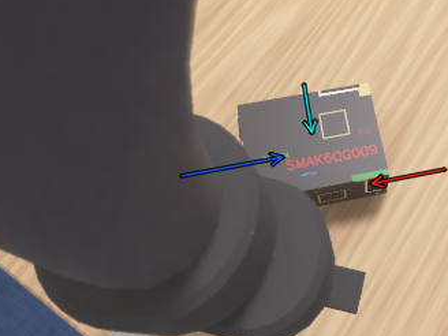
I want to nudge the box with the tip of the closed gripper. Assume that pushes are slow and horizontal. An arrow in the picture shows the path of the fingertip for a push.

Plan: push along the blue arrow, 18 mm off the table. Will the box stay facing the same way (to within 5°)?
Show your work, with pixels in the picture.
The push goes from (181, 175) to (282, 157).
In the picture, it goes mostly right.
The center of mass is at (313, 150).
The push's line passes through the center of mass.
Pushing right, through the center of mass, slides it with almost no turn.
Answer: Yes
